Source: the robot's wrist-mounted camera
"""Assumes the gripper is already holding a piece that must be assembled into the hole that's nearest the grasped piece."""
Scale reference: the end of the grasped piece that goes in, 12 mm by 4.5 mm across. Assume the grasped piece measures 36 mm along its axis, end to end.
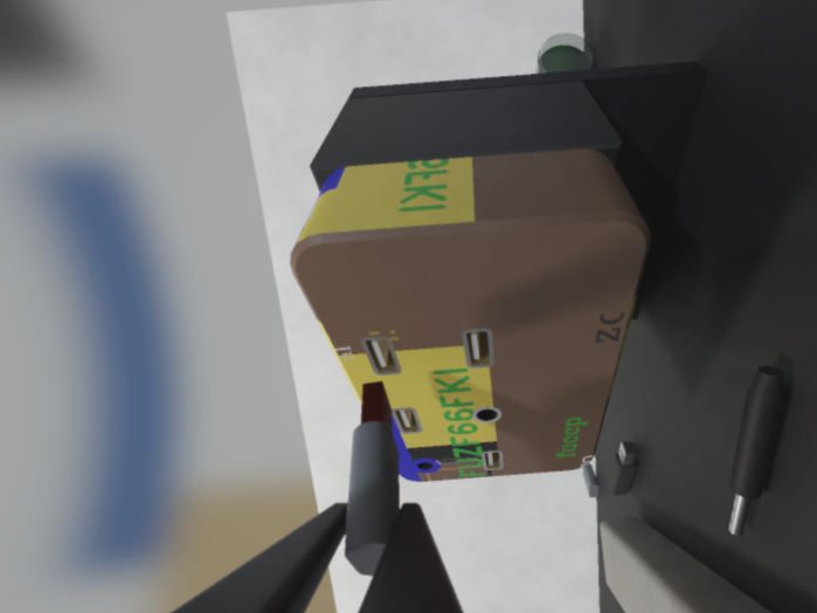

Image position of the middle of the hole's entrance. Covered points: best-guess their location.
(382, 356)
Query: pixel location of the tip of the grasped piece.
(378, 397)
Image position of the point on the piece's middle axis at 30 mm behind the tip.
(375, 524)
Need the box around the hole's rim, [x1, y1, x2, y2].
[364, 339, 397, 372]
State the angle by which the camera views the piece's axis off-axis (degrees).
51 degrees
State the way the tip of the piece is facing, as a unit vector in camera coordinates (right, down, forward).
[-0.18, -0.70, 0.69]
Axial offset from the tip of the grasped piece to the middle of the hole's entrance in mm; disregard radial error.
12.9 mm
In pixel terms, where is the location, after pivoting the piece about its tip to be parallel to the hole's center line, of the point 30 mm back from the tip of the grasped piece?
(356, 529)
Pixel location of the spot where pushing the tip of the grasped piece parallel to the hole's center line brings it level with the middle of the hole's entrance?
(385, 356)
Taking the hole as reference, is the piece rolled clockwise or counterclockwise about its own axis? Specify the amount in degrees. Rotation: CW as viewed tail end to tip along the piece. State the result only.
clockwise, 3 degrees
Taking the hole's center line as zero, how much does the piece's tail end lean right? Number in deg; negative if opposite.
6
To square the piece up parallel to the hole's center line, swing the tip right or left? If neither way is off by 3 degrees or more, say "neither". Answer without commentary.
right
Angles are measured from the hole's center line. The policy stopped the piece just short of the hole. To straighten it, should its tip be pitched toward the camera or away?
Its tip should be pitched toward the camera.
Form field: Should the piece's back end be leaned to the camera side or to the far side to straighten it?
The back end should be leaned 4° to the far side.
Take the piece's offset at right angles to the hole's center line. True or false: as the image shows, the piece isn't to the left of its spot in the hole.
True
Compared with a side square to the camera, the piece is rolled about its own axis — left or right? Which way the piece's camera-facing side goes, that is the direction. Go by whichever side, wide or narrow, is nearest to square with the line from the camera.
left
